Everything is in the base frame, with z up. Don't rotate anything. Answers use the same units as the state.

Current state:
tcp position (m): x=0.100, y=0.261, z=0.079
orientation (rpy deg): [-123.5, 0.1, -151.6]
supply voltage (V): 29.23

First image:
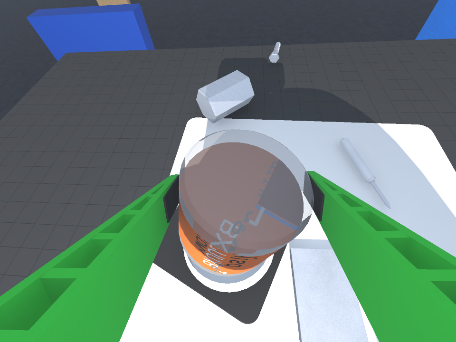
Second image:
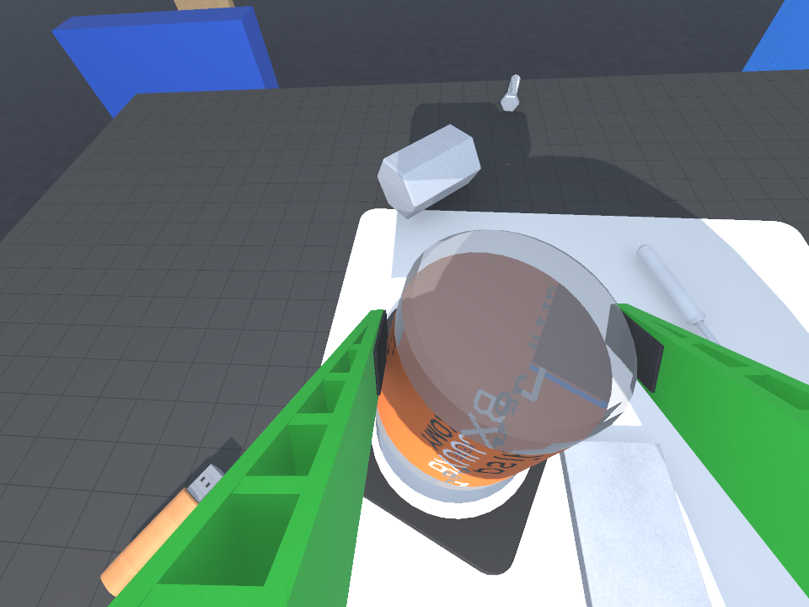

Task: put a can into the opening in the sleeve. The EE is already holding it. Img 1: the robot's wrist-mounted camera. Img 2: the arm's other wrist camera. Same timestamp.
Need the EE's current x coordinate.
0.100 m
